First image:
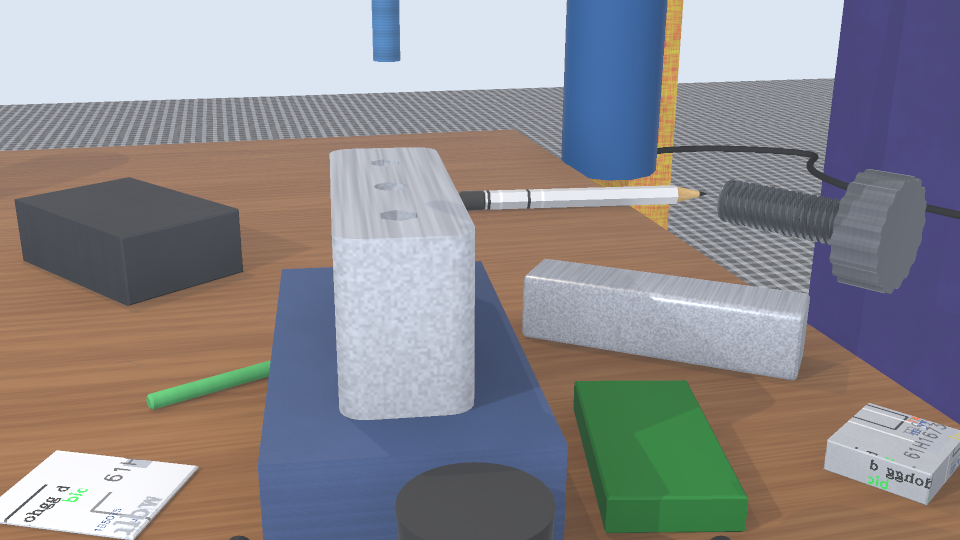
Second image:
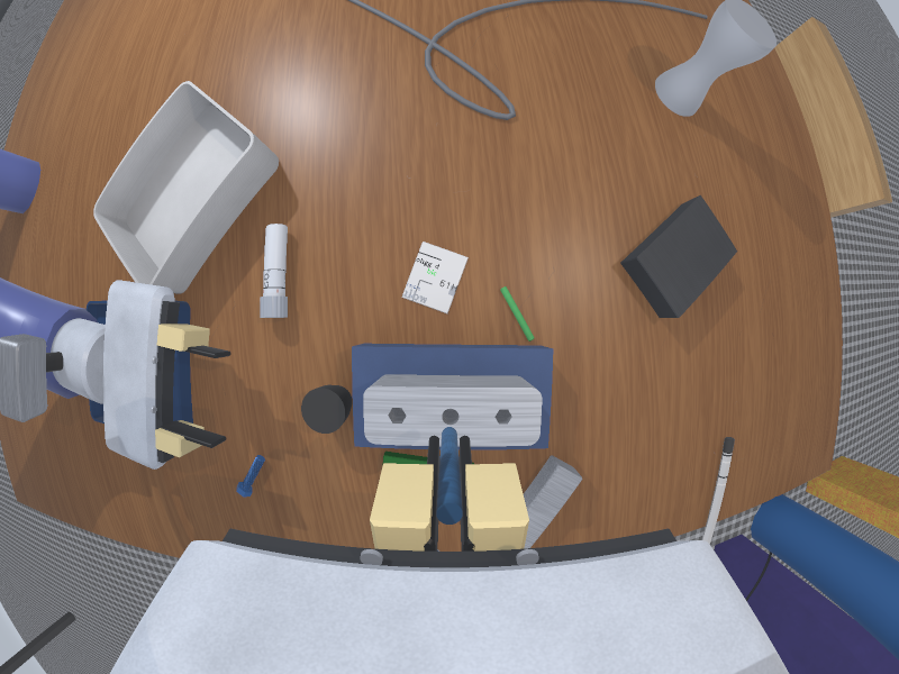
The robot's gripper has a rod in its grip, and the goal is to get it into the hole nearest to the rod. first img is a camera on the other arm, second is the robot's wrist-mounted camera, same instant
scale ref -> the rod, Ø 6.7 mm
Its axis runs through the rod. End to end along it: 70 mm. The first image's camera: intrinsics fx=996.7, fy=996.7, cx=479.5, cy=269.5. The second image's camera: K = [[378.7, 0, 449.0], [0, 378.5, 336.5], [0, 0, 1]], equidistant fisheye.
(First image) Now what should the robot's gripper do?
It's lined up and straight, so push it straight in.
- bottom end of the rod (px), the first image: [386, 60]
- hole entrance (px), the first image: [391, 186]
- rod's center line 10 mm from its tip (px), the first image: [385, 18]
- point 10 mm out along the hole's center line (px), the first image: [390, 147]
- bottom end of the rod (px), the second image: [449, 434]
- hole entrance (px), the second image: [450, 416]
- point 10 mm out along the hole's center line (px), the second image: [450, 421]
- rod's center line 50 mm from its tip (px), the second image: [449, 481]
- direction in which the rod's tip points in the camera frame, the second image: [0.00, -0.04, 1.00]
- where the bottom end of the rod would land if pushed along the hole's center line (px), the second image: [449, 416]
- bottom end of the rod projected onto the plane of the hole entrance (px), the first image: [389, 186]
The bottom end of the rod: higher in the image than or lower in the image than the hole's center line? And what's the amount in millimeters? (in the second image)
higher, 0.4 mm
